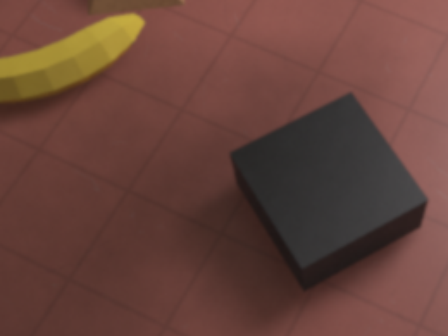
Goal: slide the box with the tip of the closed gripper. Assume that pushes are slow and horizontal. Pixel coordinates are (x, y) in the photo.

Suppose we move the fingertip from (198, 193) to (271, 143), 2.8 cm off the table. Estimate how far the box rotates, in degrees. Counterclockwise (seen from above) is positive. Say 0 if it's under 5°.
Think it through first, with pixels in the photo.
In the photo, it goes mostly right.
The center of mass is at (327, 191). Projected to the push's height, it's at (327, 180).
The push's line passes above the center of mass.
Pushing right, above the center of mass, turns it clockwise.
Answer: -26
